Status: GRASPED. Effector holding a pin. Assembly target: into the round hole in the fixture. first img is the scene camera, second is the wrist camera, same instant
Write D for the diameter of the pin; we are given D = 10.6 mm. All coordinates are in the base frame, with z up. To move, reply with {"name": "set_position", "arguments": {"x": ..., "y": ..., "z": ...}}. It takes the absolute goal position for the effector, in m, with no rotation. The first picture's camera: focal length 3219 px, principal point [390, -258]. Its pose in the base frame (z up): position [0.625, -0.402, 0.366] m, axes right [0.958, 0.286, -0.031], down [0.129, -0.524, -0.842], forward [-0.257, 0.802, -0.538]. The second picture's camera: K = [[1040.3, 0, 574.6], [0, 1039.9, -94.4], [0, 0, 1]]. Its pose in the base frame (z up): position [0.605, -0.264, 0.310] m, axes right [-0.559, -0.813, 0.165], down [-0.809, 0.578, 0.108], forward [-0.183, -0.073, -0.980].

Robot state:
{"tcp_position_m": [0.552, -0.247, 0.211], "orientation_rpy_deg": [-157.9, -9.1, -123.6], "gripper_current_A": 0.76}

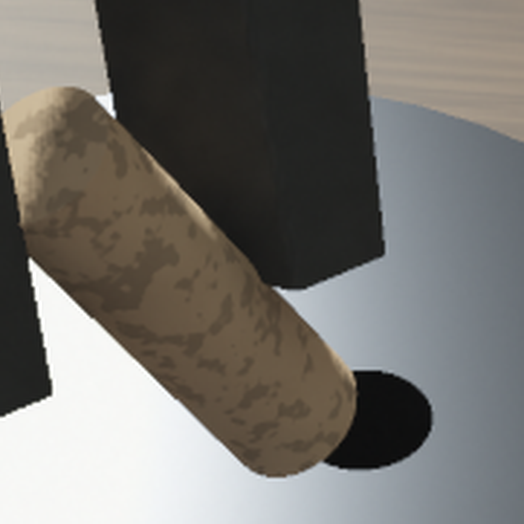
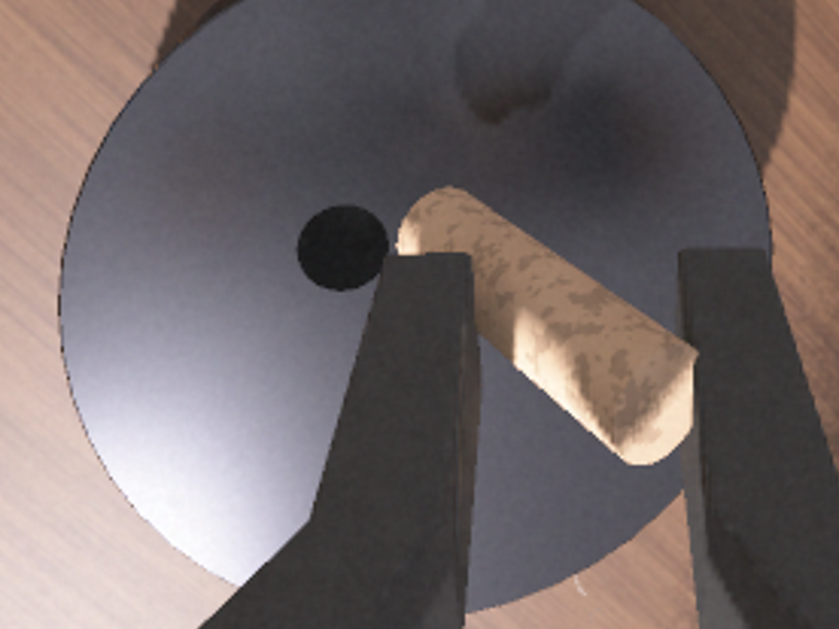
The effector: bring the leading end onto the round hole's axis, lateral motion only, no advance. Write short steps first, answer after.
Now at [0.552, -0.247, 0.211]
Move by [0.001, 0.013, 0.000]
x: 0.552 + 0.001 = 0.553
y: -0.247 + 0.013 = -0.234
z: 0.211 + 0.000 = 0.211
Final answer: {"name": "set_position", "arguments": {"x": 0.553, "y": -0.234, "z": 0.211}}

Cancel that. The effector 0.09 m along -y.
{"name": "set_position", "arguments": {"x": 0.552, "y": -0.337, "z": 0.211}}
